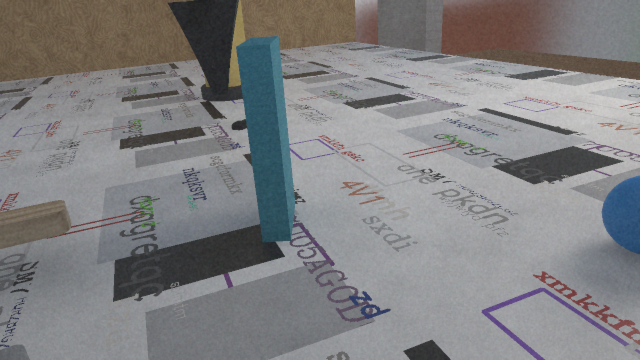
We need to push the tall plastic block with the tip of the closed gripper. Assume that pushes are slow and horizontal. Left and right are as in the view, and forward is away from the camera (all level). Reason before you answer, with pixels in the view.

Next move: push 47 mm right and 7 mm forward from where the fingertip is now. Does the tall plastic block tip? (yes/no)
Center of mass: [270, 138]
Path: [221, 92] to [299, 85]
The push is 91 mm up, and the edge of the base is 9 mm past the center of mass.
Tipping takes table friction over about 0.1, and most tables have more.
Answer: yes
